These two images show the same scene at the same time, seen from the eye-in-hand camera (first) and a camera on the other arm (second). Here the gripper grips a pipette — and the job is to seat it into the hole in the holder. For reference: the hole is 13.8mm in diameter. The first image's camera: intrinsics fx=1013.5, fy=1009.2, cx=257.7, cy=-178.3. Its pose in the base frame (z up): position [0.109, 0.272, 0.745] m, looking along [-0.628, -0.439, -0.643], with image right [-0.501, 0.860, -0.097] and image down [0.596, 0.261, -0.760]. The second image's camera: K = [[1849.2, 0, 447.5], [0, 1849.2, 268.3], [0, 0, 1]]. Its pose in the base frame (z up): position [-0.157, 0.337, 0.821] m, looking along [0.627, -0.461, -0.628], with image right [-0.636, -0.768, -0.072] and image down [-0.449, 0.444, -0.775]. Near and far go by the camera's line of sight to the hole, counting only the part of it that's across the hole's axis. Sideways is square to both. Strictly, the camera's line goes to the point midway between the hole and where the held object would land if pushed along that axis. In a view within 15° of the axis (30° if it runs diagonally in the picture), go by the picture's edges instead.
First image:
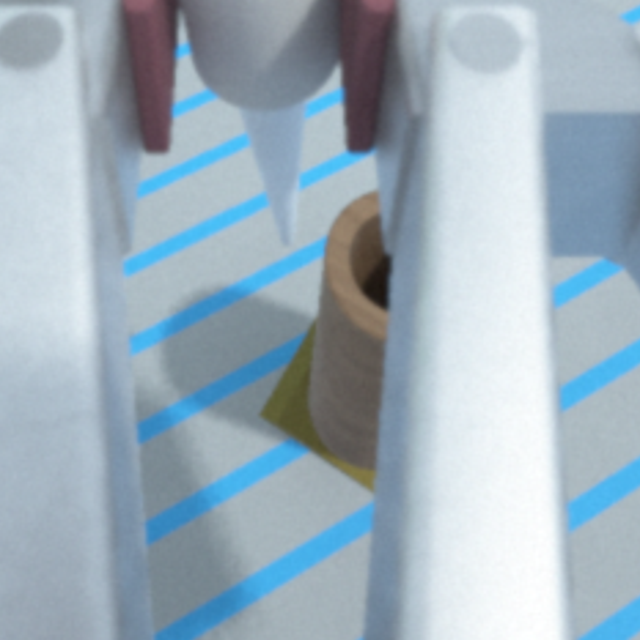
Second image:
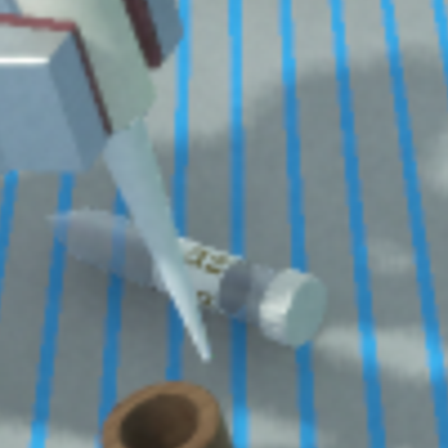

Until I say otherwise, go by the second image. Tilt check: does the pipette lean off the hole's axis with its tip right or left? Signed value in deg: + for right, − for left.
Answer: 1
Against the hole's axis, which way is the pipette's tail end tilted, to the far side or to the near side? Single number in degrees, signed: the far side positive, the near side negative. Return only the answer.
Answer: 5
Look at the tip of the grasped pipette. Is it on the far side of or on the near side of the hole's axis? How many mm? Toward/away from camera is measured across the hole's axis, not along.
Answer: far side, 10 mm
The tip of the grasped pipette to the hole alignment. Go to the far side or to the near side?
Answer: near side
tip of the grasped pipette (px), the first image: (287, 239)
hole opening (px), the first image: (401, 260)
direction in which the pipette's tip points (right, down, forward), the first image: [0.06, 0.67, 0.74]
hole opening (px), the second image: (159, 425)
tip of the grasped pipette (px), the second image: (207, 356)
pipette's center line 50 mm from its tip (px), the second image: (113, 113)
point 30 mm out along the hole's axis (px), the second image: (106, 294)
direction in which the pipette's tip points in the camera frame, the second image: [0.21, 0.77, 0.61]
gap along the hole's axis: 1 mm
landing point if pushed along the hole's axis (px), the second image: (209, 361)
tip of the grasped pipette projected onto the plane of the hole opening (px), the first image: (287, 244)
